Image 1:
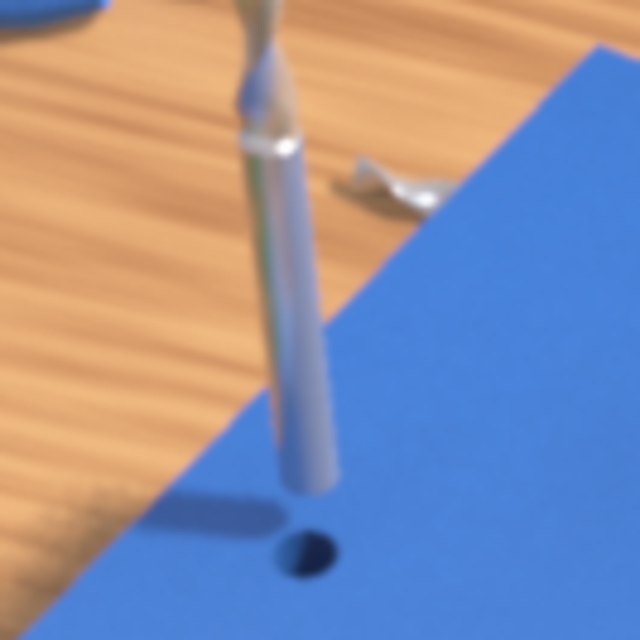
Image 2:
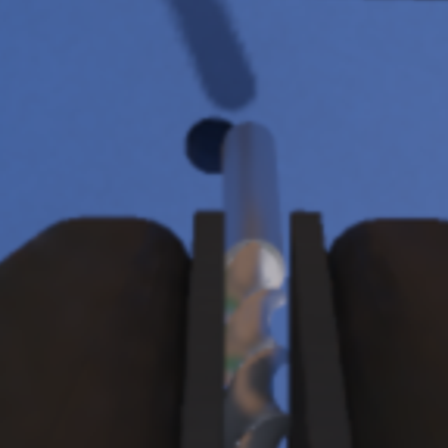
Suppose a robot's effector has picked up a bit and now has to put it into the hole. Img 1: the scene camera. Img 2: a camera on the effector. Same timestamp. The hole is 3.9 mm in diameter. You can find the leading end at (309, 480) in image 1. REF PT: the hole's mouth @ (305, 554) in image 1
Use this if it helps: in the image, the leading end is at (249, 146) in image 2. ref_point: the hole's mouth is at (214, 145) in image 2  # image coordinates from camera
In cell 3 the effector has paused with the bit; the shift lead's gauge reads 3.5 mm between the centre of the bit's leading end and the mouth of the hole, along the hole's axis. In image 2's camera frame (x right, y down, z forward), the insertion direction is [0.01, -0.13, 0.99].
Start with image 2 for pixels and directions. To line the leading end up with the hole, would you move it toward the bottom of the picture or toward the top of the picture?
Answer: Down
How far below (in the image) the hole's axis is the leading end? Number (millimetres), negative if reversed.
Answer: -0.9
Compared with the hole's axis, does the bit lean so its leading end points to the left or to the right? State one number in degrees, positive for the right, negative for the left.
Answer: -2
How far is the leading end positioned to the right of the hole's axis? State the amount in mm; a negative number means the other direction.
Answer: 2.4
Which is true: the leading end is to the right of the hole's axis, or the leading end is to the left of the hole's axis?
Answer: Right
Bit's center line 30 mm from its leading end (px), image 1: (260, 61)
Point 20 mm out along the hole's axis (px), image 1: (266, 298)
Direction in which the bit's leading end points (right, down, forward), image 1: [-0.02, 0.68, 0.73]
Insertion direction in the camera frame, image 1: [0.00, 0.66, 0.75]
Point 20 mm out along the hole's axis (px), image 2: (199, 236)
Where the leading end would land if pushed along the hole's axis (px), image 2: (250, 132)
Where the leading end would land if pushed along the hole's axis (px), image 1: (315, 522)
